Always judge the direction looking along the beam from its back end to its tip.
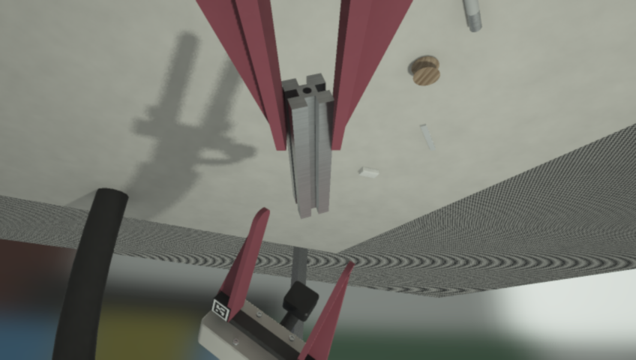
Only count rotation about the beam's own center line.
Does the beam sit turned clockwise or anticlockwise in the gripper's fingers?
Anticlockwise
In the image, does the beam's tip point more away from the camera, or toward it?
Away
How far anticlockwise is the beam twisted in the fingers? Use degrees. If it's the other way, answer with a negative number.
17
